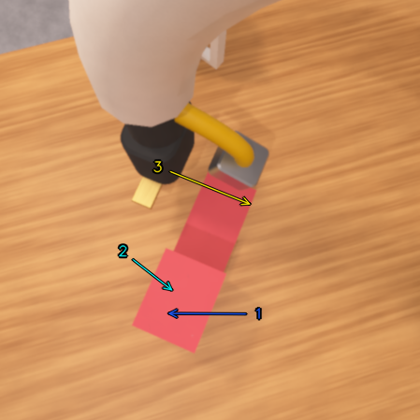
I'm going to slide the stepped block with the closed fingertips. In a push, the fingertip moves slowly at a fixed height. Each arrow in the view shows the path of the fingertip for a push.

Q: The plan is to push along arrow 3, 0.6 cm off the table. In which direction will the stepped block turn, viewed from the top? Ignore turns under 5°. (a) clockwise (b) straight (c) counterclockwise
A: a
